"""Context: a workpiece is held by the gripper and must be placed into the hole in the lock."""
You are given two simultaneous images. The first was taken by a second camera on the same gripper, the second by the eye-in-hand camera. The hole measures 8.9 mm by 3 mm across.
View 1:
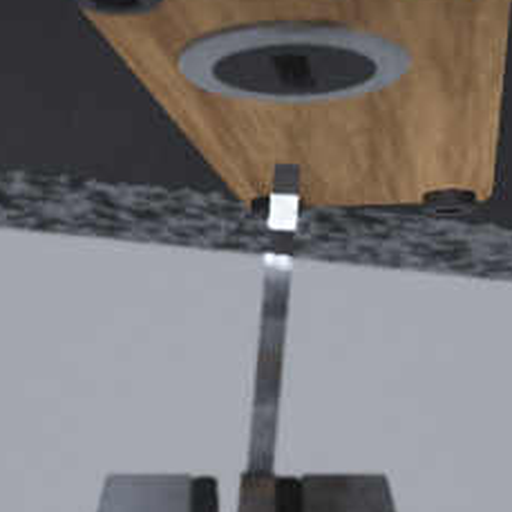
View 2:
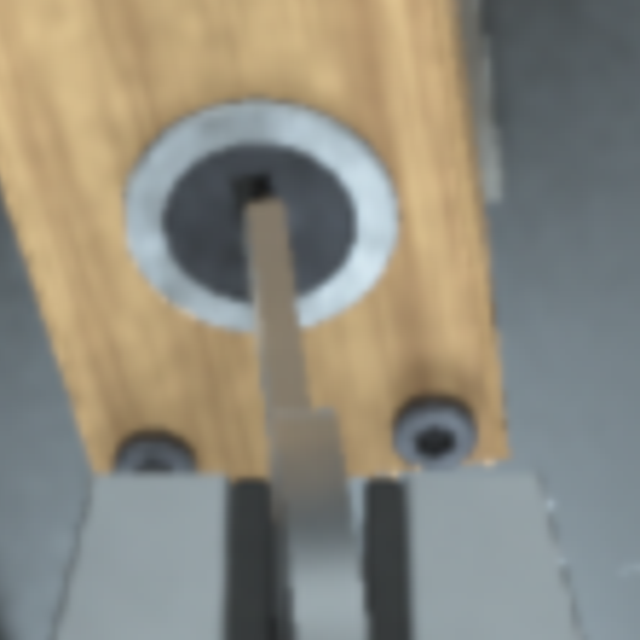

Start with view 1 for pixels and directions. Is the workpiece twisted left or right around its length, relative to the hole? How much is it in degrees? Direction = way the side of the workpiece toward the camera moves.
9° right
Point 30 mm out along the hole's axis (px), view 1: [294, 419]
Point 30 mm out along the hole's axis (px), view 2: [250, 514]
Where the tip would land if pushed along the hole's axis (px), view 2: [265, 168]
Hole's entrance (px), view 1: [294, 70]
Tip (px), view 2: [263, 228]
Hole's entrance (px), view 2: [260, 225]
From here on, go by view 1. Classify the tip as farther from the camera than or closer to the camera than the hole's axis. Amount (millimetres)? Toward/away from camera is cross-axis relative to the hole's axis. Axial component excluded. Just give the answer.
5 mm farther
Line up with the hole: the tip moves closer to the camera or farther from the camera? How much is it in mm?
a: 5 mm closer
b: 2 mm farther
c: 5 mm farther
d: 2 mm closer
a
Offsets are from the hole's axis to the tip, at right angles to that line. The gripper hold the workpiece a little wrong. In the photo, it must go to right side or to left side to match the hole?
Right side
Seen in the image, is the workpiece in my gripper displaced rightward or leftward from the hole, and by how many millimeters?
Leftward, 1 mm
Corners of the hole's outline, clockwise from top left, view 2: [227, 177], [269, 171], [290, 272], [251, 277]
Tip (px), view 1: [287, 166]
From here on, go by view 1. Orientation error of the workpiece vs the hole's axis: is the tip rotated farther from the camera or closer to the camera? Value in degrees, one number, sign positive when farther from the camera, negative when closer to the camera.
-1
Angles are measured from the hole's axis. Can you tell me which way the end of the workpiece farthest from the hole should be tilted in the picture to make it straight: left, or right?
Right
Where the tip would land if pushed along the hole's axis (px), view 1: [287, 87]
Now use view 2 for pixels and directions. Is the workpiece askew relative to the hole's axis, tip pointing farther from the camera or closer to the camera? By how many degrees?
1° farther
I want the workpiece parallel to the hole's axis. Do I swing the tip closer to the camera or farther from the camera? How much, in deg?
1° closer
